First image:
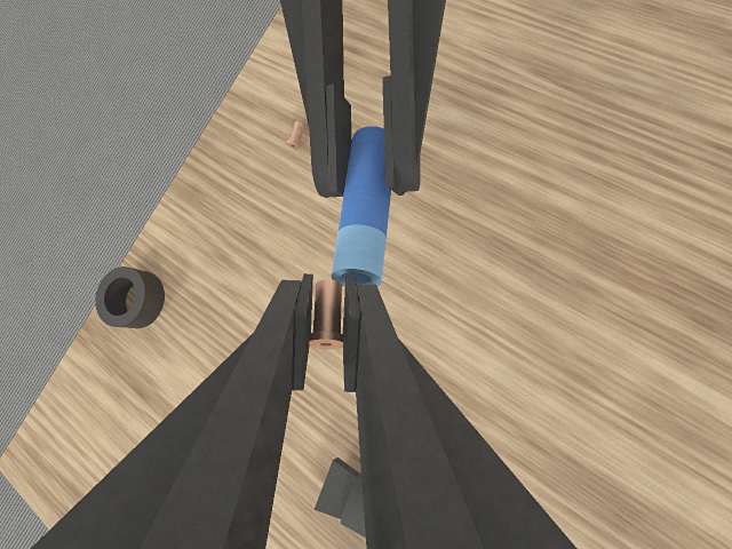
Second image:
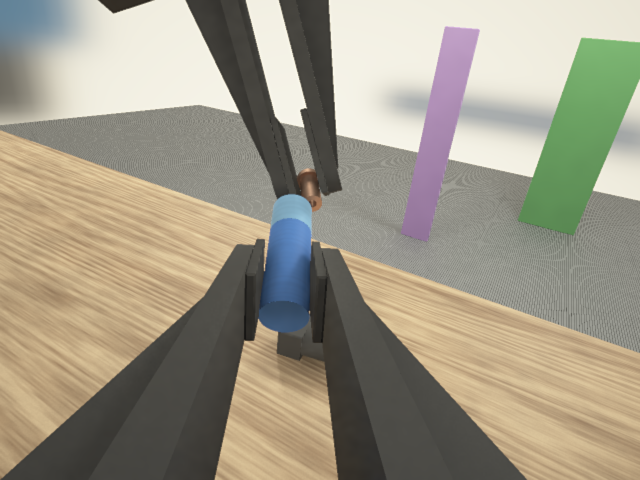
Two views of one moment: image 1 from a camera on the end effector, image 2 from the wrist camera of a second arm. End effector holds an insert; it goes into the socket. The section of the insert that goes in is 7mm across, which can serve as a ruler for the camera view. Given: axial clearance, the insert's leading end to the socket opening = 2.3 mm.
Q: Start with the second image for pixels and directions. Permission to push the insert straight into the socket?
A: No. Tilt the insert's tail end 5 deg right, pivoting on its tip. Shift the insert 7 mm left and 2 mm to the far side. Then push it straight in.
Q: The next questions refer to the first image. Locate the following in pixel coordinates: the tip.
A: (329, 284)
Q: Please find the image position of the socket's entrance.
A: (356, 279)
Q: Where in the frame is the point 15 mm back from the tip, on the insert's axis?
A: (326, 340)
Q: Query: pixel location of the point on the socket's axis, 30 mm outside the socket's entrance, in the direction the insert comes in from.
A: (341, 394)
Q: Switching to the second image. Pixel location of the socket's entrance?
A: (292, 210)
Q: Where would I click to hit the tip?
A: (312, 203)
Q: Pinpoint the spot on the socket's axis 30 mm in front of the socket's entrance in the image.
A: (296, 165)
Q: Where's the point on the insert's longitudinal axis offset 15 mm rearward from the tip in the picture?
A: (309, 180)
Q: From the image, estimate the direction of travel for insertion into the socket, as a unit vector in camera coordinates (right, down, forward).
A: [-0.01, 0.66, -0.75]
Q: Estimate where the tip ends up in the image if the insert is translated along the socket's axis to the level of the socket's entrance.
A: (312, 207)
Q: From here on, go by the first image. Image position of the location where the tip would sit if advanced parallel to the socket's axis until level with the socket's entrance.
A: (330, 277)
